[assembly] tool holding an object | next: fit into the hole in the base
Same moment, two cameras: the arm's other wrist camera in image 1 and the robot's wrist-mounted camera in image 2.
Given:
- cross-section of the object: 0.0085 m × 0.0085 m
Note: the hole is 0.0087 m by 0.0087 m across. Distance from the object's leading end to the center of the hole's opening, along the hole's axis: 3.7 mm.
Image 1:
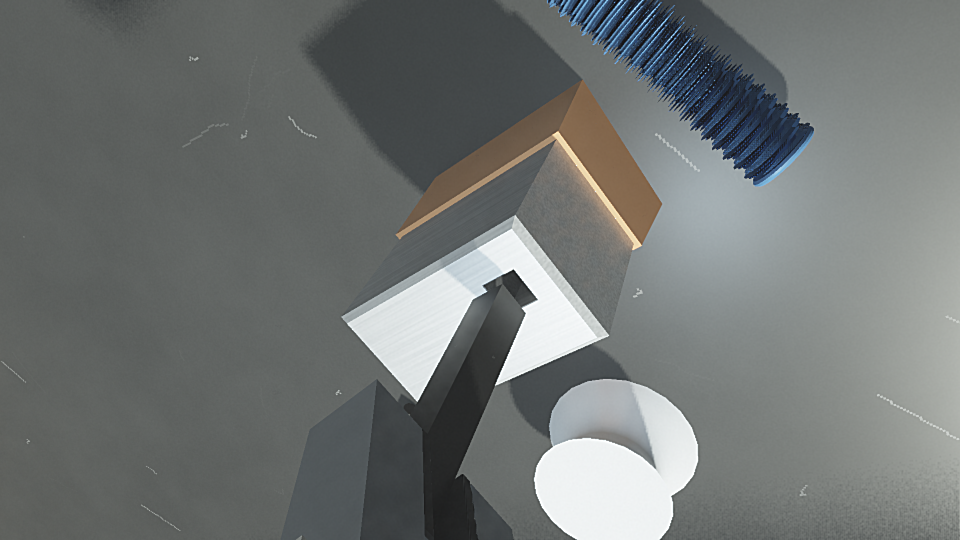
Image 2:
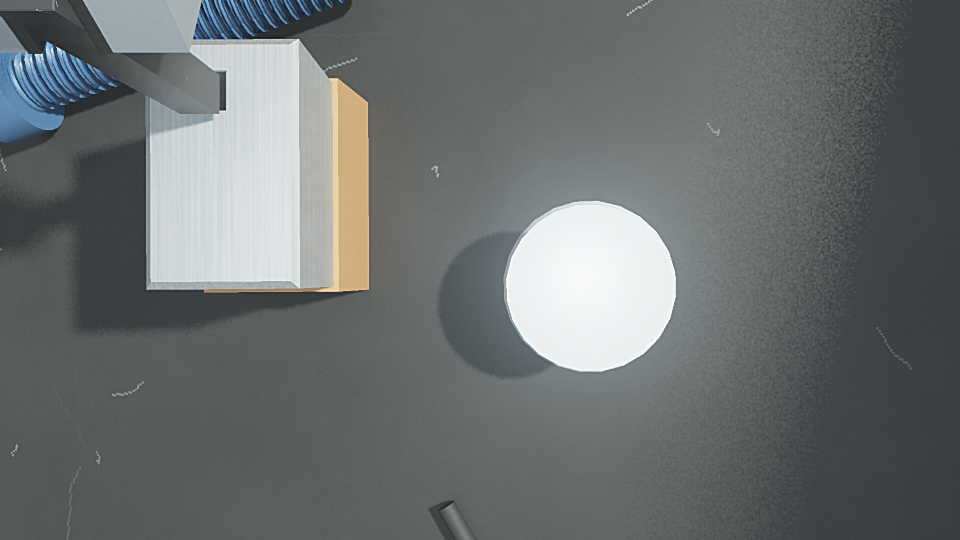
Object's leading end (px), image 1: (499, 305)
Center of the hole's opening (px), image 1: (510, 292)
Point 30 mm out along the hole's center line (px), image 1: (468, 381)
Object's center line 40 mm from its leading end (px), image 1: (436, 435)
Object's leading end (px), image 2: (200, 94)
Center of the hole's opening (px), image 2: (205, 90)
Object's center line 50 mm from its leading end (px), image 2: (82, 18)
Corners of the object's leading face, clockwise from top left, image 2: (180, 75), (220, 75), (219, 114), (180, 114)
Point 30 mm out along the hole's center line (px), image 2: (148, 51)
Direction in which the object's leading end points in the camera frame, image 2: [0.00, 0.01, 1.00]
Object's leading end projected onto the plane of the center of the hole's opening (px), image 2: (206, 98)
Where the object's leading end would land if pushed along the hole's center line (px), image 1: (504, 296)

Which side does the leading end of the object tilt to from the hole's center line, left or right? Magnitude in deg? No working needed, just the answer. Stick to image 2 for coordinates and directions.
0°

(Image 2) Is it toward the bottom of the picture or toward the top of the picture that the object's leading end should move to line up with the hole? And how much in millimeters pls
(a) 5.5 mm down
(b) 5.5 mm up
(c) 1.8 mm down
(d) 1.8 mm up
d

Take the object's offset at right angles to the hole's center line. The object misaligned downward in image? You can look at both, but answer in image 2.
Yes

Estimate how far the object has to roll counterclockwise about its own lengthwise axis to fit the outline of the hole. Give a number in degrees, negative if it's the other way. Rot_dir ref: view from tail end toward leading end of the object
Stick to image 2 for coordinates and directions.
0

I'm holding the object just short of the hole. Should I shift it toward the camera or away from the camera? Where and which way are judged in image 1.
I should shift it toward the camera.

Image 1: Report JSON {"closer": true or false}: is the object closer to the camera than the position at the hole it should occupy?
{"closer": false}
